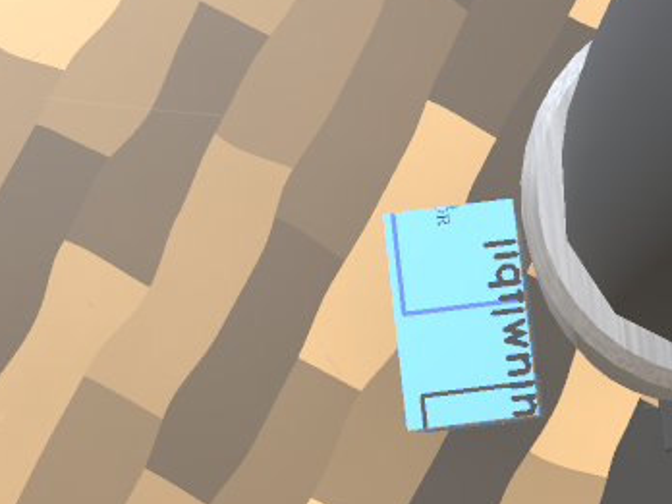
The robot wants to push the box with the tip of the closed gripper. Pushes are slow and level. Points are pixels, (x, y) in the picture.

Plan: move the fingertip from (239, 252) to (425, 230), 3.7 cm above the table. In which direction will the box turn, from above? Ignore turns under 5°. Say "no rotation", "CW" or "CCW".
CW
